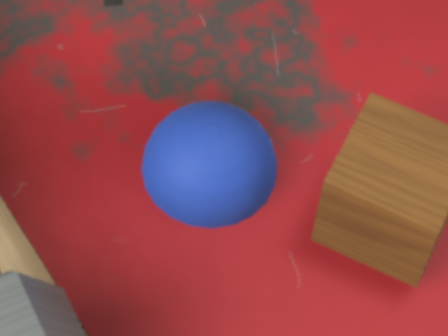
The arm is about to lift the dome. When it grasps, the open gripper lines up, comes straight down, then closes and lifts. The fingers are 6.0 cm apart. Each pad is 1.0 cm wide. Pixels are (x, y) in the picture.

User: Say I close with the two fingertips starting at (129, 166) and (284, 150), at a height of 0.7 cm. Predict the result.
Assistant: It's held firmly, and lifts cleanly.
